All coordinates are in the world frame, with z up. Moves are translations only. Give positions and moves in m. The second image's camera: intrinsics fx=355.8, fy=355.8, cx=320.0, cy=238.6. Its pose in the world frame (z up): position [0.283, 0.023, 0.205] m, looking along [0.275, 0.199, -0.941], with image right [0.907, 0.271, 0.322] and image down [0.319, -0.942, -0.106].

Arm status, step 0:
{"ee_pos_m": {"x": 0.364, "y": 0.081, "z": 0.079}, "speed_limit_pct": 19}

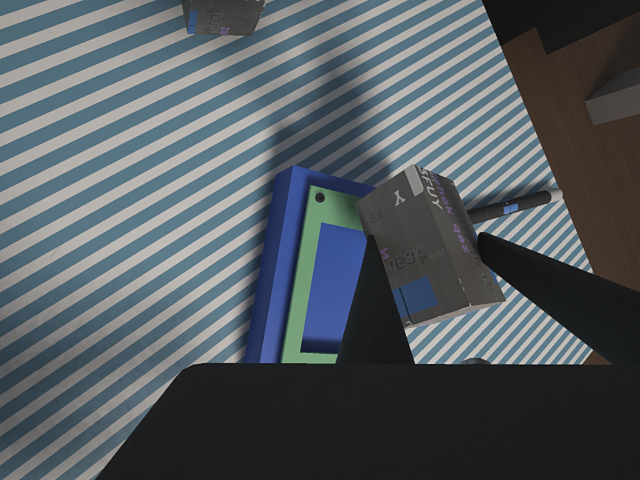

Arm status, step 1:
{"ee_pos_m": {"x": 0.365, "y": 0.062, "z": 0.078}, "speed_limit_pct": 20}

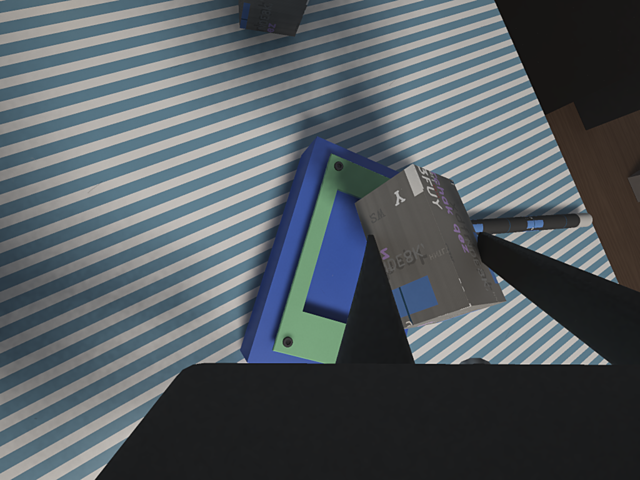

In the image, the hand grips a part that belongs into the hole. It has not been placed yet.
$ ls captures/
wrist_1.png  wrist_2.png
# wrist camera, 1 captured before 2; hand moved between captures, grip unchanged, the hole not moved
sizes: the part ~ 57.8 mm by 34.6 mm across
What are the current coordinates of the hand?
{"x": 0.365, "y": 0.062, "z": 0.078}

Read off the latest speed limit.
20%

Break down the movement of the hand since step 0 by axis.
{"x": 0.001, "y": -0.019, "z": -0.001}

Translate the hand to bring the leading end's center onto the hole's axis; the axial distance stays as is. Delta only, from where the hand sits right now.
{"x": -0.008, "y": 0.000, "z": 0.000}
